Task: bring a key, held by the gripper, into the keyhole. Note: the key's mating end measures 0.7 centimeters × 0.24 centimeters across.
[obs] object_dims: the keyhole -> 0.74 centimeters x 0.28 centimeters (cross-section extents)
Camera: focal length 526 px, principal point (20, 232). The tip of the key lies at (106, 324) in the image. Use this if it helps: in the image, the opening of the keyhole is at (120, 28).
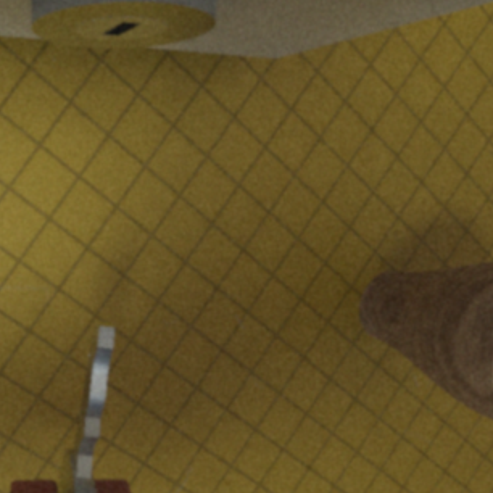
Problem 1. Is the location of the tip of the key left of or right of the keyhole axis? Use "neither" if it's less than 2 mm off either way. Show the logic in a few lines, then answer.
Tip at (106, 324), keyhole at (120, 28)
Gap along the axis ≈ 44.3 mm
Pushed straight in, it lands at (117, 31)
Its miss has a component of 2.7 px left
Scale that way ≈ 7.0 px/mm
Offset = 2.7 / 7.0 = 0.4 mm
Final answer: neither

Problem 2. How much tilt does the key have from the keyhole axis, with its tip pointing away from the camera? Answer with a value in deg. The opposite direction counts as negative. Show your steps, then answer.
If it were straight, the key would be seen about 107° from end-on
It's seen about 109° from end-on
Its tail end leans 109 - 107 = 2° farther from the camera, so its tip points closer to the camera
Final answer: -2

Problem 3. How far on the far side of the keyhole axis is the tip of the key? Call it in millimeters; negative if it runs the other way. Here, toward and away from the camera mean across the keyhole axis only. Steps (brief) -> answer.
Tip at (106, 324), keyhole at (120, 28)
Gap along the axis ≈ 44.3 mm
Pushed straight in, it lands at (117, 31)
Its miss has a component of 2.2 px farther from the camera
Scale that way ≈ 1.74 px/mm
Offset = 2.2 / 1.74 = 1.3 mm
Final answer: 1.3

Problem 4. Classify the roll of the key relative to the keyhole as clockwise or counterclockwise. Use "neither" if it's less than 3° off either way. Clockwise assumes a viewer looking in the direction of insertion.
counterclockwise

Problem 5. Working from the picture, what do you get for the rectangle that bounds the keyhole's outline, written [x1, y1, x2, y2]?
[101, 21, 141, 35]

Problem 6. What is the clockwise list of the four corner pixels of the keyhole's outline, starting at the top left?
(101, 34), (123, 21), (141, 23), (118, 35)

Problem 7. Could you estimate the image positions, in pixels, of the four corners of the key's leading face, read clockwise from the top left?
(97, 321), (112, 323), (114, 327), (99, 326)

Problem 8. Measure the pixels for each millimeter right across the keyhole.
7.1

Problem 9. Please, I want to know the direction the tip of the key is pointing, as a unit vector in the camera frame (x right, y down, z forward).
[0.13, -0.97, -0.19]

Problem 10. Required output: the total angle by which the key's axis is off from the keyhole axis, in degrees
7
